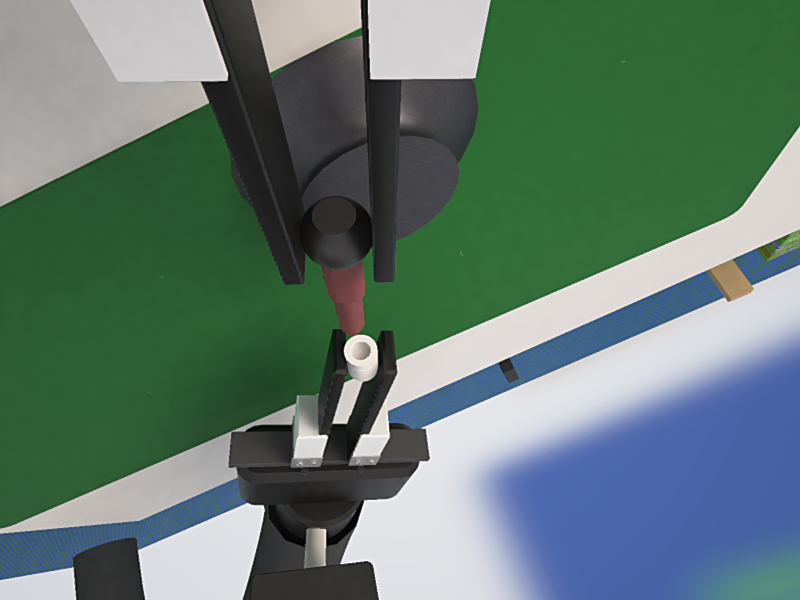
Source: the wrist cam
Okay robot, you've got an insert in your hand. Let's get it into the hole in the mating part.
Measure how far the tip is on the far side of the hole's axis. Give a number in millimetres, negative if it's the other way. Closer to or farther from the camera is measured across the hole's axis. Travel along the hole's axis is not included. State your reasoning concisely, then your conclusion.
Tip at (352, 327), hole at (360, 350)
Gap along the axis ≈ 15.4 mm
Pushed straight in, it lands at (354, 340)
Its miss has a component of 10.6 px farther from the camera
Scale that way ≈ 2.24 px/mm
Offset = 10.6 / 2.24 = 4.7 mm
Answer: +4.7
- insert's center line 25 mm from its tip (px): (348, 301)
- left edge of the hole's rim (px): (351, 351)
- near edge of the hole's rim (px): (362, 359)
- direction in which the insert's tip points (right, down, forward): [-0.02, 0.42, 0.91]
